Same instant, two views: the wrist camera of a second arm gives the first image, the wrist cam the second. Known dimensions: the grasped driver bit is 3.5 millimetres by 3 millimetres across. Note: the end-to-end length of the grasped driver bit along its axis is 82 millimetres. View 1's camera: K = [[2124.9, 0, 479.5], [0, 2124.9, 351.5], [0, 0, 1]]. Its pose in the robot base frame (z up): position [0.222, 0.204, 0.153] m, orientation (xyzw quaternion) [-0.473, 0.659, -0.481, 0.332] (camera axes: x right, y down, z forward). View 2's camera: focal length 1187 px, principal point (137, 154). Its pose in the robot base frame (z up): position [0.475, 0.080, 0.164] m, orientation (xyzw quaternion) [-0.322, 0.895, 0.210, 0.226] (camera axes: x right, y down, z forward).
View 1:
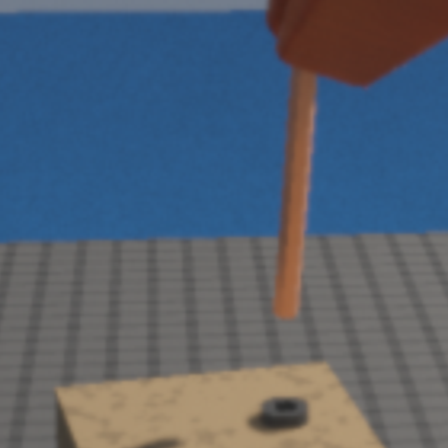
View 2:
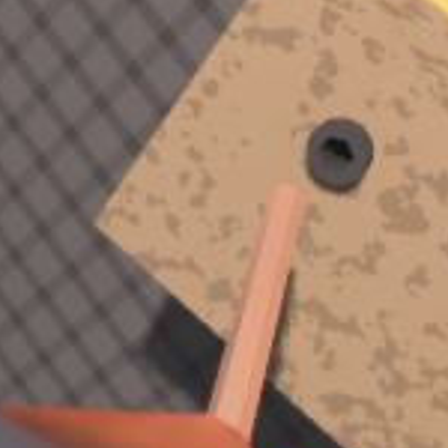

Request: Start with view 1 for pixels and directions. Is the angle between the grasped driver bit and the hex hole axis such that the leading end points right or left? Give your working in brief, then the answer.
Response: Leading end at (285, 312)
30 mm back along its center line: (299, 134)
If it were straight, that would be at (288, 102)
The difference has a component of 11.5 px right
At about 7.73 px/mm, that's 11.5 / 7.73 = 1.5 mm
Its back end leans asin(1.5 / 30) = 3° that way, so its leading end points left
Final answer: left
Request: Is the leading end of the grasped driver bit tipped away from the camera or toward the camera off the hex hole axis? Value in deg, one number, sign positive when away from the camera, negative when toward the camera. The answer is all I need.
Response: 18
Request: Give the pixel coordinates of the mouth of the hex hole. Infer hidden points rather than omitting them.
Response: (284, 406)
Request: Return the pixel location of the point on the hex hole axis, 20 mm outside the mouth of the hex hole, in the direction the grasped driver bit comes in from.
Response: (286, 273)
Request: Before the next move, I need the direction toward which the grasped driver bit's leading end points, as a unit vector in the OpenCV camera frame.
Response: [-0.12, 0.75, 0.65]
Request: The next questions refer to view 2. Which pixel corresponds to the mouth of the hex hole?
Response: (336, 154)
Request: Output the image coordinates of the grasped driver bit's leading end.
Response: (286, 197)
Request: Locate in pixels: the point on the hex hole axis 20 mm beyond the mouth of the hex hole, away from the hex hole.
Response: (263, 217)
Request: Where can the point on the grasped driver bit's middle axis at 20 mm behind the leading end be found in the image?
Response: (253, 326)
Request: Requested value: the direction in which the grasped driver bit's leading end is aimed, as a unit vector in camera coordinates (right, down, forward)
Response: [0.24, -0.49, 0.84]
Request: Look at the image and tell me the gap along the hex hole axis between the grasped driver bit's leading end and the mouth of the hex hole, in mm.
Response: 14.2
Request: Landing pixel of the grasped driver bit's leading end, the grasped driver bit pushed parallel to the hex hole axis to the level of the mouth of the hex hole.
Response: (336, 154)
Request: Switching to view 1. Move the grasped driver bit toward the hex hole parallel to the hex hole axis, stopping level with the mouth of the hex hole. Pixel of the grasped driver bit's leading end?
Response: (284, 406)
